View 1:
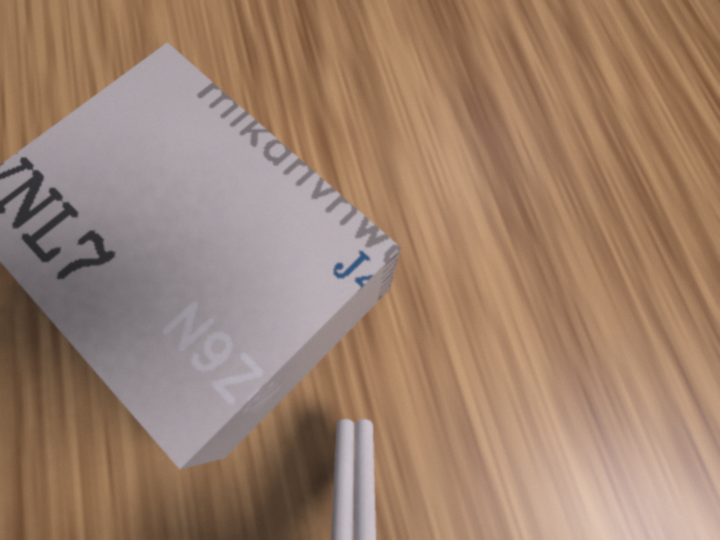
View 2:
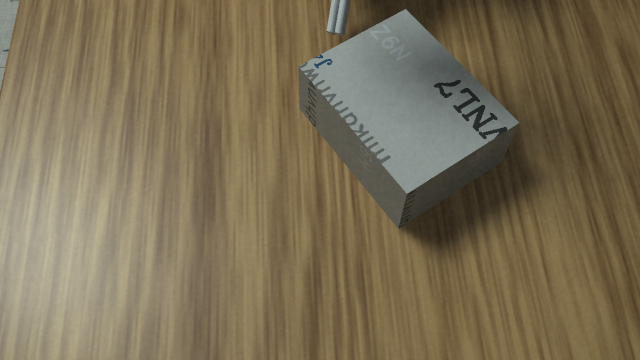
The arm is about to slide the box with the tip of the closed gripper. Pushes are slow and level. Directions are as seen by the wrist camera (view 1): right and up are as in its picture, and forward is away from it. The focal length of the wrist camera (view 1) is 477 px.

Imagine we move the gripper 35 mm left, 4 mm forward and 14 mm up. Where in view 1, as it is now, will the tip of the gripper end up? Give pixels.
[214, 377]

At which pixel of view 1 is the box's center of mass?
[196, 250]

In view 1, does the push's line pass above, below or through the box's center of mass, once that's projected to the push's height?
Below it

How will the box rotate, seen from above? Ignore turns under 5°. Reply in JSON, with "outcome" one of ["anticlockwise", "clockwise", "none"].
{"outcome": "clockwise"}

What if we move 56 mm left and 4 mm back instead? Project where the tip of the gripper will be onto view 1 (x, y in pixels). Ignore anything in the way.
[115, 446]

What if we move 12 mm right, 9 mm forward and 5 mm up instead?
[401, 409]

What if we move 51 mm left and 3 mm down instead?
[145, 450]

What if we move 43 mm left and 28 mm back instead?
[118, 495]

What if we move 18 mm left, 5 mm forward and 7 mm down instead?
[282, 459]

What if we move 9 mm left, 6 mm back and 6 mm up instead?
[313, 423]

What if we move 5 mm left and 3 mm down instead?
[333, 452]
